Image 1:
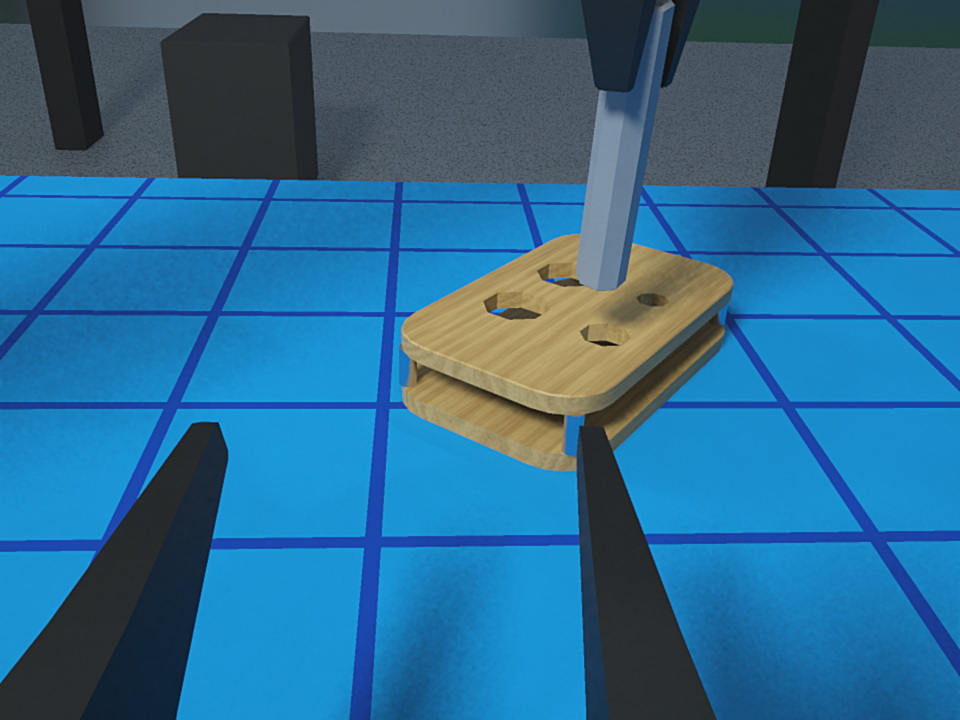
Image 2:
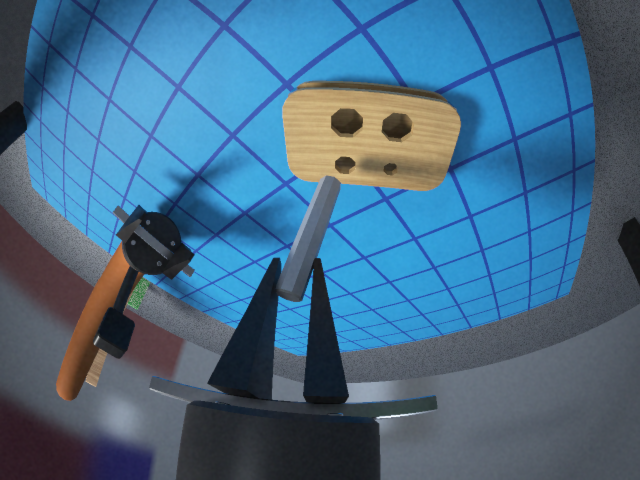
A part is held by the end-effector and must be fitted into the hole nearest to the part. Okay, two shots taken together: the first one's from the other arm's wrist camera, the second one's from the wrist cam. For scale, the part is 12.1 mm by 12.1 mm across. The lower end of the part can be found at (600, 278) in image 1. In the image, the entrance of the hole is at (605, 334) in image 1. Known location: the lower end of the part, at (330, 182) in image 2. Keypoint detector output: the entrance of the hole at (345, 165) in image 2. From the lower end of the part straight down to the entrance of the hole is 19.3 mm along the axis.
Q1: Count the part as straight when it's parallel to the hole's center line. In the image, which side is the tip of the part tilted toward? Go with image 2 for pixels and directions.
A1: Right
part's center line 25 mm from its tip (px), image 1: (613, 193)
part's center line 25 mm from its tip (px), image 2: (318, 215)
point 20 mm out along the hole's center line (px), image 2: (343, 183)
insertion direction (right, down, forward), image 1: [-0.03, 0.87, 0.48]
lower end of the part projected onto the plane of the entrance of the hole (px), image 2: (333, 165)
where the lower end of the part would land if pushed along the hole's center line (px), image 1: (593, 344)
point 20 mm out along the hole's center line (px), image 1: (612, 267)

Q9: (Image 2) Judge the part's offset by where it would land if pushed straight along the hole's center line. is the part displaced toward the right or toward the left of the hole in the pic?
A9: toward the left

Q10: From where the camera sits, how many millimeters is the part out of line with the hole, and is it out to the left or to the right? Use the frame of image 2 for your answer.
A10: 7.3 mm, to the left

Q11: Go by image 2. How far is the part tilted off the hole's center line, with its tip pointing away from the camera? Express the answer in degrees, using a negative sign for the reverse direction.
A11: -8

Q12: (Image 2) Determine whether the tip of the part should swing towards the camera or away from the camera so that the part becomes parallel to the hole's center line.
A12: away
